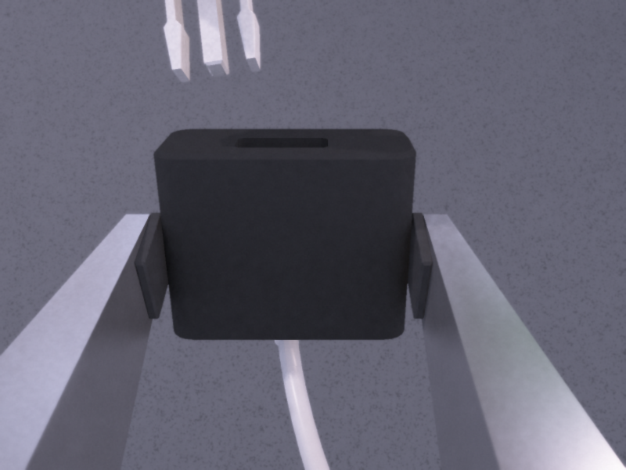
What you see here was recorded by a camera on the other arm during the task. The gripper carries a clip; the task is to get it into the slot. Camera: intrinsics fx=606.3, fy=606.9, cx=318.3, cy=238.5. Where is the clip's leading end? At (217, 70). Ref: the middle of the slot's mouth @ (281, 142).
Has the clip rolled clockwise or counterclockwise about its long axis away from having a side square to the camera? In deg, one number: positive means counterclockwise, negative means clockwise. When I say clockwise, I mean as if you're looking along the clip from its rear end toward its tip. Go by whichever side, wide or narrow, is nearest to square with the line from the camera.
-10
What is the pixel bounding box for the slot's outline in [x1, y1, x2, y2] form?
[233, 137, 328, 147]
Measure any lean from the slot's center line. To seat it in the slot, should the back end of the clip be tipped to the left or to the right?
right
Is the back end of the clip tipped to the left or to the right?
left
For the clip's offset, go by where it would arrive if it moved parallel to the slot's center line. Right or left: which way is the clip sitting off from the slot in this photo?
left
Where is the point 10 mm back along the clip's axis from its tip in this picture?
(211, 22)
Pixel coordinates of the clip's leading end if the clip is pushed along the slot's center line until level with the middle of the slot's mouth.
(222, 142)
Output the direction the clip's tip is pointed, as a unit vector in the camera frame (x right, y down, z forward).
[0.13, 0.98, -0.12]
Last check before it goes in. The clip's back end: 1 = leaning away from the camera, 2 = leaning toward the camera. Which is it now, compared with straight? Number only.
1
